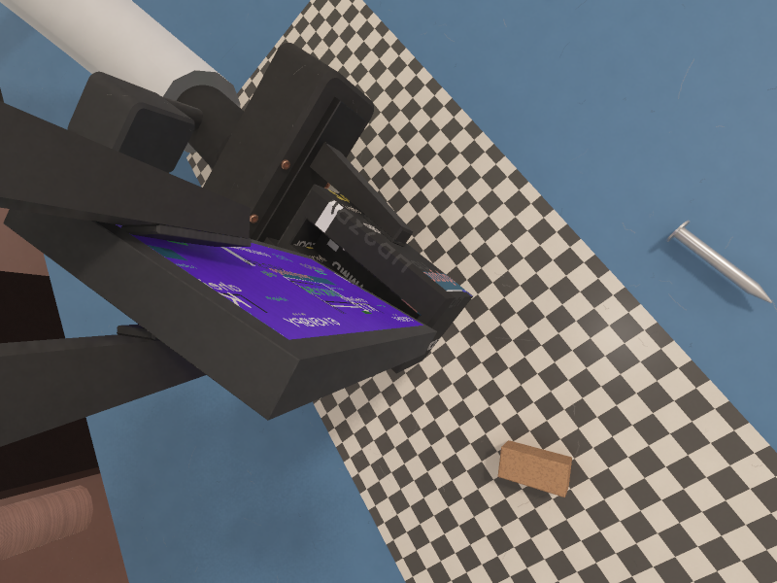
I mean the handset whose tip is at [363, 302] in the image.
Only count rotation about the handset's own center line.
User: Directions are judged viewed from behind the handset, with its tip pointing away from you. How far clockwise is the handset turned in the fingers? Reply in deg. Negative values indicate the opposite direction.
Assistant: 26
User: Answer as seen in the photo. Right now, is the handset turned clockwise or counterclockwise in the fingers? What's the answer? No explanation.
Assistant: Clockwise
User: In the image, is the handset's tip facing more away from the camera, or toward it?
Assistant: Away
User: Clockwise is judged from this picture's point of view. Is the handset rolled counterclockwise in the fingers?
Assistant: No
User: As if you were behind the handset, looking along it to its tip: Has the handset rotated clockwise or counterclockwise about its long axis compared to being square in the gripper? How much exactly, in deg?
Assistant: Clockwise, 26°
